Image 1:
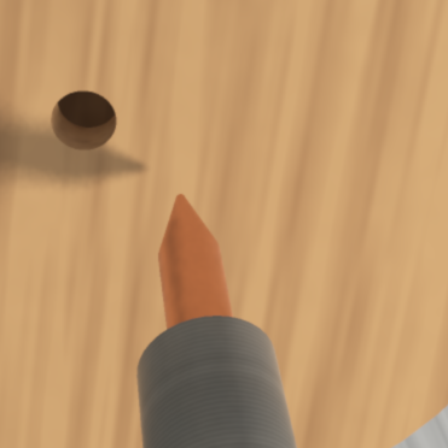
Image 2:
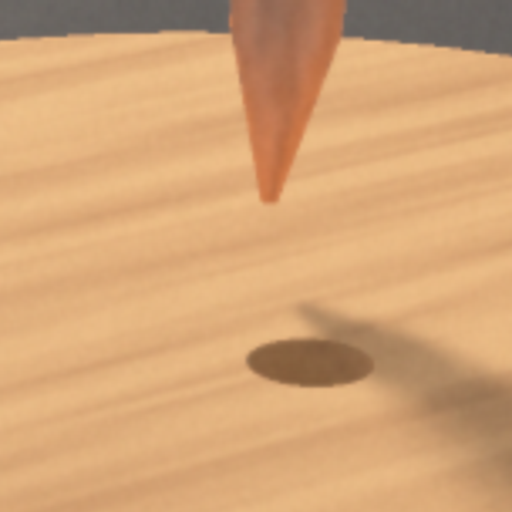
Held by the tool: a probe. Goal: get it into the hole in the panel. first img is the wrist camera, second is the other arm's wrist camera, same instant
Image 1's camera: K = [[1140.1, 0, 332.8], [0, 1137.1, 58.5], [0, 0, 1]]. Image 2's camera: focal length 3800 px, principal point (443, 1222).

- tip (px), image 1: (180, 197)
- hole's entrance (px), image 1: (83, 120)
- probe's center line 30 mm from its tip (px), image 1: (217, 435)
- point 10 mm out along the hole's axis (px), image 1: (74, 162)
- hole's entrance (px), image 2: (310, 362)
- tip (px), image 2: (268, 203)
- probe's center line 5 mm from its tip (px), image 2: (278, 103)
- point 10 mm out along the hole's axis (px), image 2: (317, 165)
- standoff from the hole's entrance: 4 mm
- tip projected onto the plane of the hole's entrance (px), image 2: (266, 278)
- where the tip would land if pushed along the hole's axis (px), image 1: (180, 179)
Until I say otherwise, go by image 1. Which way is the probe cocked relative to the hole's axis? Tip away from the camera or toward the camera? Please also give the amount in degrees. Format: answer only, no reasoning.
toward, 11°
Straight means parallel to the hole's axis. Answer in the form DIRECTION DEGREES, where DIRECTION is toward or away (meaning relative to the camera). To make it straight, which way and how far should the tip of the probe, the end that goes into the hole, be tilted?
away 11
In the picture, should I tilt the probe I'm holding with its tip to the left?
No
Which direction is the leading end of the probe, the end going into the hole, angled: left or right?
left
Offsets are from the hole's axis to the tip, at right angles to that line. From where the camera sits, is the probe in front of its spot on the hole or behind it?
behind
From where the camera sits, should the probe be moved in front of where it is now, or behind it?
in front
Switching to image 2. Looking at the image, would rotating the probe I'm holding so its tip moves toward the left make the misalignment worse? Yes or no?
Yes
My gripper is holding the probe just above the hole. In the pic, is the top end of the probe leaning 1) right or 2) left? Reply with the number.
1
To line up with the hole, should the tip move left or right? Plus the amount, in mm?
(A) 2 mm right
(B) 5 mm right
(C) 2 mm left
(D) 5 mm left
A
